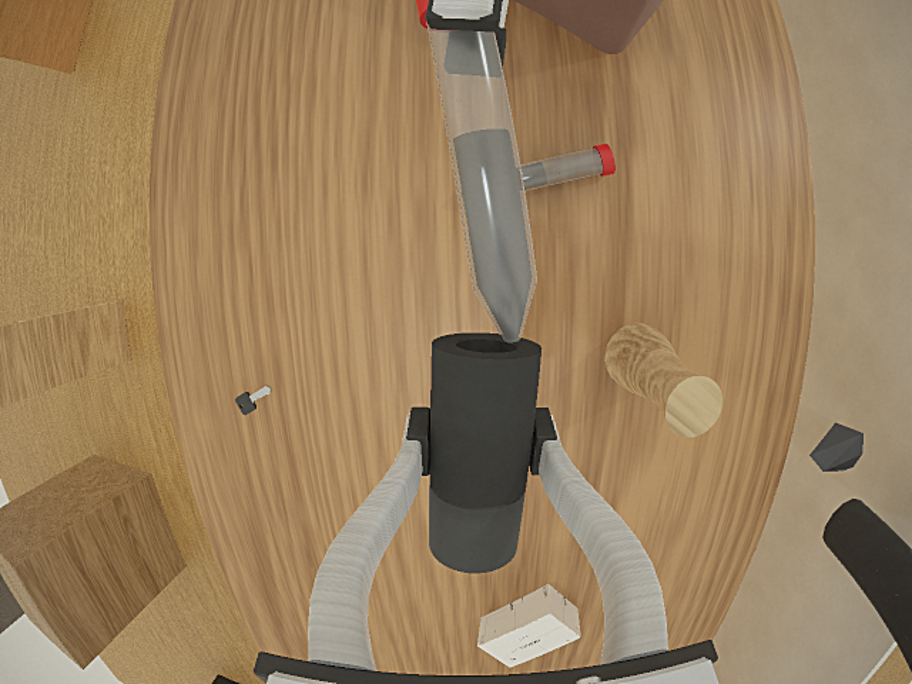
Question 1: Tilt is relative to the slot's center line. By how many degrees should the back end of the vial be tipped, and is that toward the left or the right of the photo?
11°, toward the right.
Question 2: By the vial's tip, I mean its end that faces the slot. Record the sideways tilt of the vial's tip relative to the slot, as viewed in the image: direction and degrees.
Right, 11°
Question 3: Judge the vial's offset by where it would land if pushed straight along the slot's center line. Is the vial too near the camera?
Yes
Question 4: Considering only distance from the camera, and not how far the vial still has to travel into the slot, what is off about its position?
It is too close to the camera
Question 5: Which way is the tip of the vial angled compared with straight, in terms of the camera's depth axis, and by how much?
Away from the camera, 4°
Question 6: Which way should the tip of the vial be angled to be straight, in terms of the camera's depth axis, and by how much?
Toward the camera, 4°
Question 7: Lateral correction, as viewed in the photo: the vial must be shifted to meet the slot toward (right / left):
Left
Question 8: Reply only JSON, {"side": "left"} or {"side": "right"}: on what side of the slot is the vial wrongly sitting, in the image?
{"side": "right"}
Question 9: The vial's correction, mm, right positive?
-8 mm
